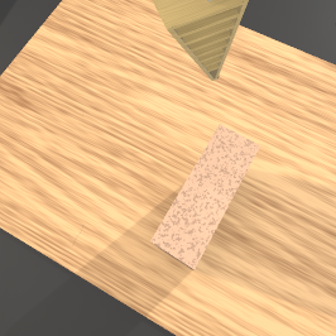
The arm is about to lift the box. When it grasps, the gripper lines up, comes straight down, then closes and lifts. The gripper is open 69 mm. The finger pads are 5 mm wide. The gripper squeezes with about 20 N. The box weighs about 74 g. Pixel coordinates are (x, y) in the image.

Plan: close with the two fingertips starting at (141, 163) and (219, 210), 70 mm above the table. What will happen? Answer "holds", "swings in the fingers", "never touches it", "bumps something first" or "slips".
bumps something first
